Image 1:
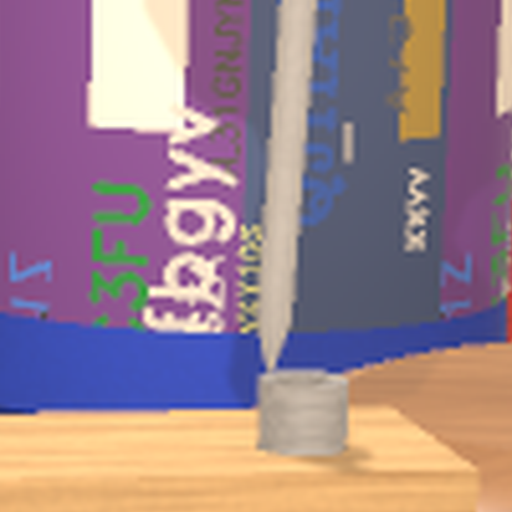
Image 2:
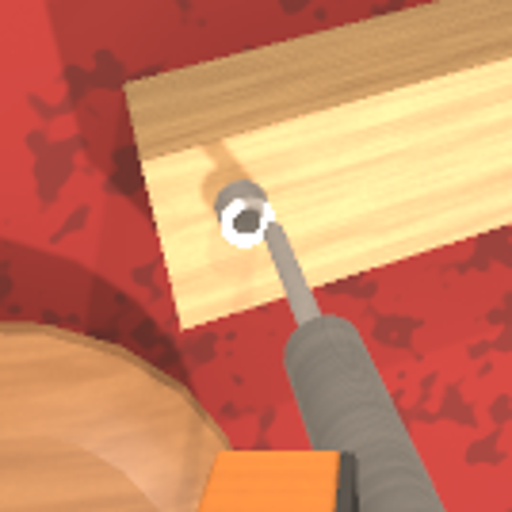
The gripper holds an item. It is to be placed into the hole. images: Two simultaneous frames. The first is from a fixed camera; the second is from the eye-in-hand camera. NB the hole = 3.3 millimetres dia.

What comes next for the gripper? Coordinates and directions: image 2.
Swing the item's back end 6 deg to the far side, pivoting on its tip. Shift the item 2 mm left and 1 mm to the near side. Then guide it straight in.

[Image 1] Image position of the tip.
x=269, y=372

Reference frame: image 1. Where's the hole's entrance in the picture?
x=304, y=379

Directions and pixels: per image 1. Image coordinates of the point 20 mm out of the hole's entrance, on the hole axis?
x=315, y=75

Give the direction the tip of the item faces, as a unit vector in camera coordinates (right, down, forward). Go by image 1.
[-0.04, 0.93, 0.37]

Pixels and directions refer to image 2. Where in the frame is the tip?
x=268, y=221

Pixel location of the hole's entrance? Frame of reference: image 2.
x=247, y=221

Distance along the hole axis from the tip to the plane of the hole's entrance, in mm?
0 mm

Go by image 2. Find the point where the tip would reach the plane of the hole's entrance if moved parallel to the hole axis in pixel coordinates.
x=267, y=219

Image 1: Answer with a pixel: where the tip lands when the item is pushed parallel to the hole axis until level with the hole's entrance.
x=269, y=378

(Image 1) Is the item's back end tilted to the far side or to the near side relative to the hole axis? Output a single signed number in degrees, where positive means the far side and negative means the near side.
-5
